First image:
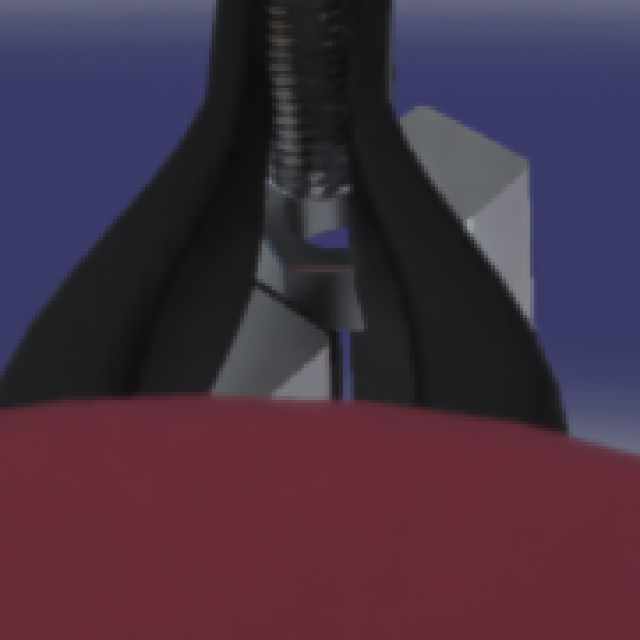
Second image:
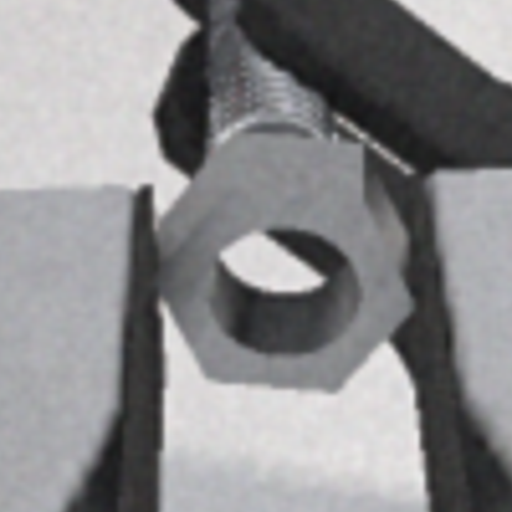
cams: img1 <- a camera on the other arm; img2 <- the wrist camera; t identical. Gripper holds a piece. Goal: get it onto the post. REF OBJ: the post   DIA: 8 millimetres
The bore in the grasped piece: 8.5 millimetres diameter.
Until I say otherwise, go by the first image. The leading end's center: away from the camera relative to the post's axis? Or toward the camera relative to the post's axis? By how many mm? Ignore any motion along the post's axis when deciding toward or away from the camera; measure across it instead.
Toward, 2 mm
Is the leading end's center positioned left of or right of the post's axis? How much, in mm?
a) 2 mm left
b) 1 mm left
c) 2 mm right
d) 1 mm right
c
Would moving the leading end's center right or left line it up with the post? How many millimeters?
Left, 2 mm
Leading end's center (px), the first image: (337, 207)
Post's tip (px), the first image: (316, 169)
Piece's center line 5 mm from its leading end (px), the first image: (339, 252)
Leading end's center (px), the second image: (285, 230)
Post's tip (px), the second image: (272, 173)
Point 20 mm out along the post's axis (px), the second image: (279, 372)
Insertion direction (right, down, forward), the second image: [-0.03, -0.48, 0.88]
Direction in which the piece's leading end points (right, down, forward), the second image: [0.01, -0.47, 0.88]
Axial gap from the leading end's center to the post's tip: 2 mm
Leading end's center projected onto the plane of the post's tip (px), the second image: (284, 213)
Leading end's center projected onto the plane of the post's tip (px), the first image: (337, 188)
